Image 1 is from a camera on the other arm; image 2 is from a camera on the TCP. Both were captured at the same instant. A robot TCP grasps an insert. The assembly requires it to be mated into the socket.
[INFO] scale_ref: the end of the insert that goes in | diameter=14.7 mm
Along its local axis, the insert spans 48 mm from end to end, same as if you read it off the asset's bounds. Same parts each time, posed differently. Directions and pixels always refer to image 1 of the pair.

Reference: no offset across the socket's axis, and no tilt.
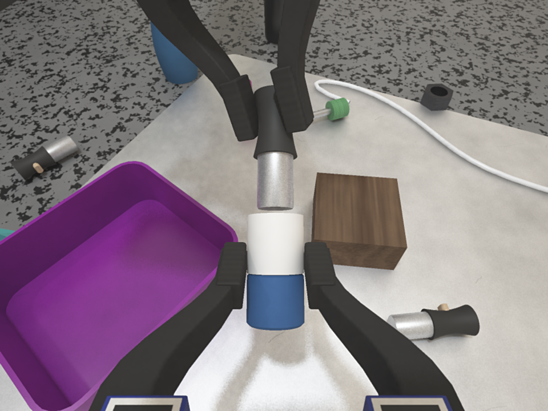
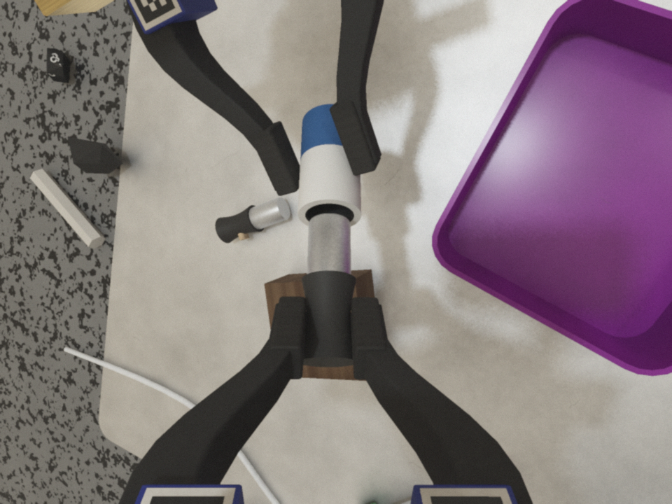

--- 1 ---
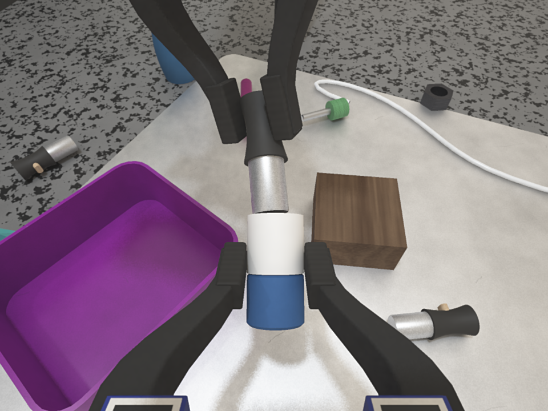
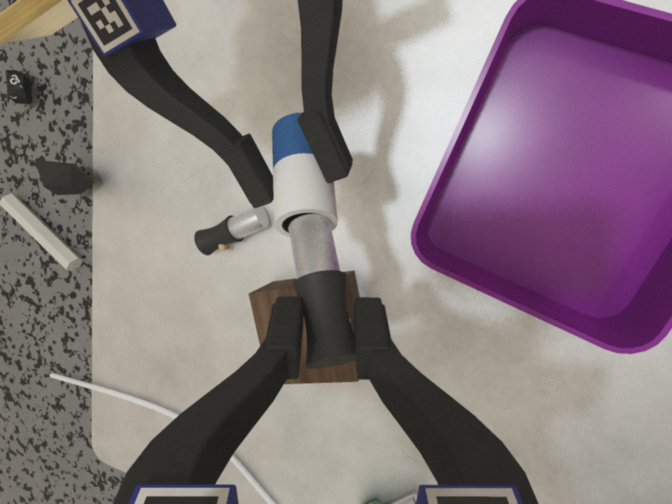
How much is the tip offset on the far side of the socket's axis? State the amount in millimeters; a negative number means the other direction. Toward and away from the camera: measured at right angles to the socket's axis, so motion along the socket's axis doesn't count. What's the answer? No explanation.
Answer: -1.4
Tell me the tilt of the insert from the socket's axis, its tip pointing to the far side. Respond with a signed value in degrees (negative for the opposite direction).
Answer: -3
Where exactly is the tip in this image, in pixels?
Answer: [270, 213]
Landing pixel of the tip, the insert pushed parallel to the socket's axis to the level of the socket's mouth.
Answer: [270, 215]

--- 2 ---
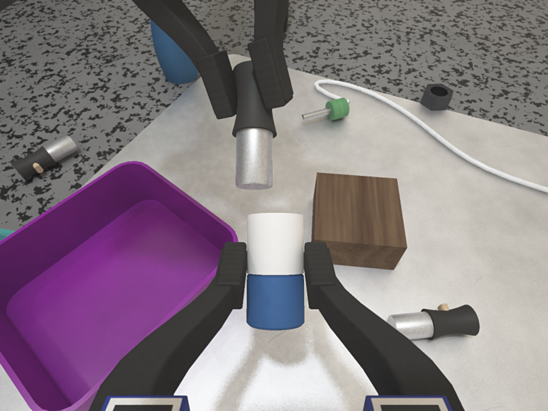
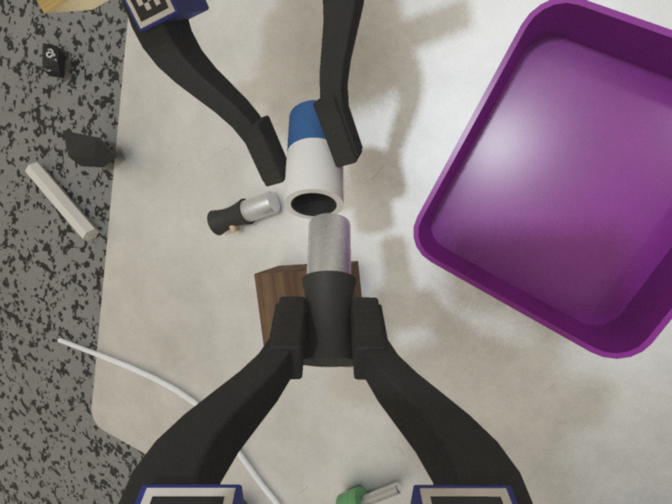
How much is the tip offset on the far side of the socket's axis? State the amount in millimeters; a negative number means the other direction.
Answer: -3.3
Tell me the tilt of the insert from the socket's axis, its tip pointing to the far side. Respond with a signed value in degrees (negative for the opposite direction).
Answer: 0
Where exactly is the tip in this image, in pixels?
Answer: [254, 186]
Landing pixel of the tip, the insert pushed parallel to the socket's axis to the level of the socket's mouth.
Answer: [253, 214]

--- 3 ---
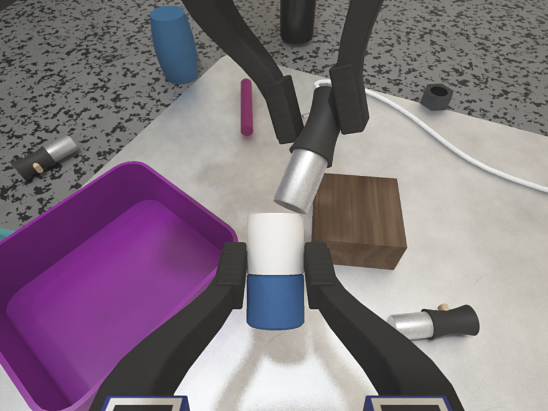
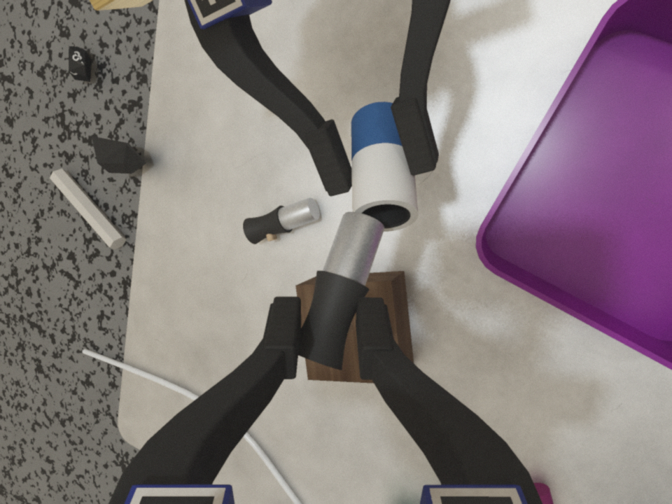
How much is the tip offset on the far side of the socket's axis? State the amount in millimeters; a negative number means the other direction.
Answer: -5.3
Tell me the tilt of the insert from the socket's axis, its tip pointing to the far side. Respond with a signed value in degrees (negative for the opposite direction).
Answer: -3
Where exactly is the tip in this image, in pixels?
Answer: [290, 207]
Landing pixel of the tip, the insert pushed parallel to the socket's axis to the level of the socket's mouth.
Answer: [290, 214]
